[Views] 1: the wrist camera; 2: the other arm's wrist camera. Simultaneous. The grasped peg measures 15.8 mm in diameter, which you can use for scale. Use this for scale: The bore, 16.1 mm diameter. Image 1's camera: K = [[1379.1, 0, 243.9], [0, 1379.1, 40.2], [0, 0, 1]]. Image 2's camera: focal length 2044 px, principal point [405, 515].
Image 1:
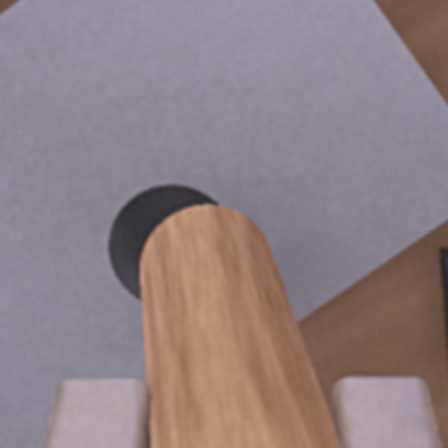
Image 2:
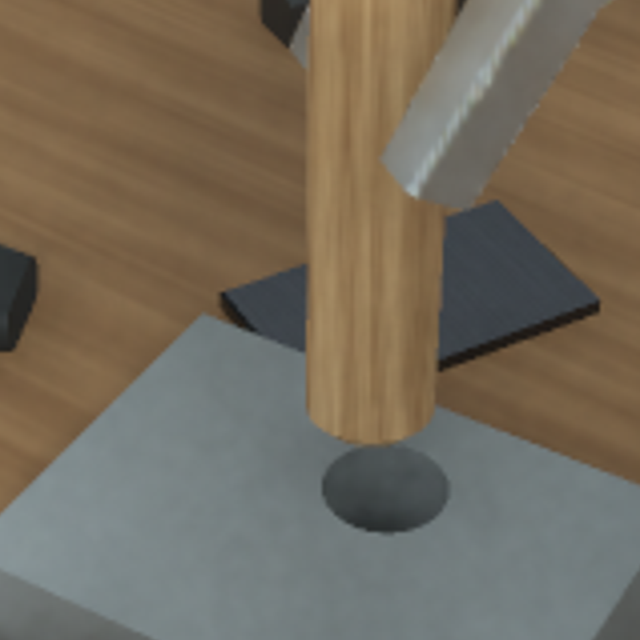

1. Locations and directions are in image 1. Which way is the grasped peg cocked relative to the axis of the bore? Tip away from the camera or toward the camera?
Toward
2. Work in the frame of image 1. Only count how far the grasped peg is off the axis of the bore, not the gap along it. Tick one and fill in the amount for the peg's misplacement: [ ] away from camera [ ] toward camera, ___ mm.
Toward camera, 1.1 mm
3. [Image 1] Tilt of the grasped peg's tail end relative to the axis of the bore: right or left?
Right
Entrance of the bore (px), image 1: [172, 247]
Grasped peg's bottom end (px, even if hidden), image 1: [206, 263]
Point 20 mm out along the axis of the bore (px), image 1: [160, 296]
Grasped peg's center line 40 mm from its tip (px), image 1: [236, 411]
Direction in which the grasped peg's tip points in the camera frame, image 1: [-0.09, -0.18, 0.98]
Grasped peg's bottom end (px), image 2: [370, 419]
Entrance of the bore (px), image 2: [385, 487]
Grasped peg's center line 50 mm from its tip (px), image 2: [381, 47]
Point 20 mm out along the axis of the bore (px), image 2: [390, 368]
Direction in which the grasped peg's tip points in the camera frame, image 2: [-0.04, 0.79, 0.62]
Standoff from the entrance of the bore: 8.0 mm
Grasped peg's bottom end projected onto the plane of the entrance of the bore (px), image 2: [368, 465]
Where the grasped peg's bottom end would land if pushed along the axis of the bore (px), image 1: [208, 245]
